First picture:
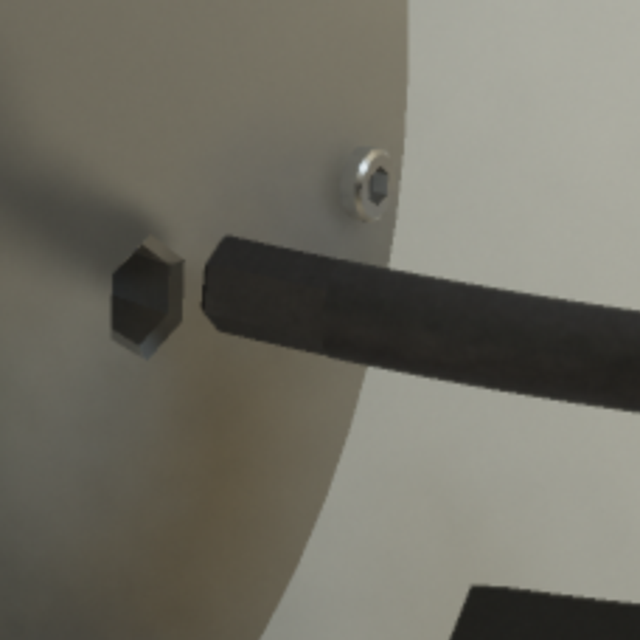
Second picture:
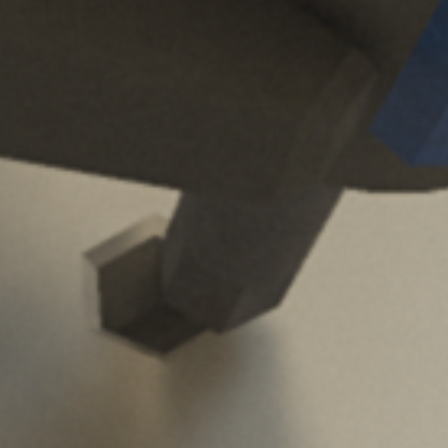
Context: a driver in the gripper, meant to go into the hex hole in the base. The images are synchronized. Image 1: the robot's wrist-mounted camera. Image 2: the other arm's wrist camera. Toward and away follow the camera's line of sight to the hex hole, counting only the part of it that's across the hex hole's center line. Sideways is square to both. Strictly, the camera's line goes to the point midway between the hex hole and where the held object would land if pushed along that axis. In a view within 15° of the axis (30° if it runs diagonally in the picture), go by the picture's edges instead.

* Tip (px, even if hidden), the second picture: (220, 273)
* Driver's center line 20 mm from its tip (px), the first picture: (465, 333)
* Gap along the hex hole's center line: 4.2 mm
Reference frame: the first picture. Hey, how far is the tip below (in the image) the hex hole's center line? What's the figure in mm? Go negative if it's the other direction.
-2.9
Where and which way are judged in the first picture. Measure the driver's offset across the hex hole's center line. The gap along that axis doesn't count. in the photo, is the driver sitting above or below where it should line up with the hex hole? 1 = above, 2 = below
1
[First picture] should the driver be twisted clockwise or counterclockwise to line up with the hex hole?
counterclockwise
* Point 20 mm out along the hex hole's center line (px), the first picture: (363, 366)
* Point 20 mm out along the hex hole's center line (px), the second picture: (157, 91)
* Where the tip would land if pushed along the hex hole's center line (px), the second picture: (219, 311)
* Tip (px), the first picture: (216, 282)
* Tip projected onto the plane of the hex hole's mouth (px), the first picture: (175, 268)
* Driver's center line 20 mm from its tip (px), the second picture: (278, 154)
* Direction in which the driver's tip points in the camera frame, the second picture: [-0.17, 0.29, 0.94]
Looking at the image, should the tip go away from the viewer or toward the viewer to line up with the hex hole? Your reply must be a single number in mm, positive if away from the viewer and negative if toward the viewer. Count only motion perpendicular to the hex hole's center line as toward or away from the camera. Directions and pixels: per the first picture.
-2.4
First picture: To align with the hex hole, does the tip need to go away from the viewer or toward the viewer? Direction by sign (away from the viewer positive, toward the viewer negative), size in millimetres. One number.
-2.4
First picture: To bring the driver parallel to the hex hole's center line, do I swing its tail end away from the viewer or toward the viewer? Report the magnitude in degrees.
15° toward
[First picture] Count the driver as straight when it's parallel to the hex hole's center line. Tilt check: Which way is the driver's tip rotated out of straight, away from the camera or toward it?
The tip is rotated 15° toward the camera.
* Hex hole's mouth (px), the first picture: (148, 298)
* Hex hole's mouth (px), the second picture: (159, 286)
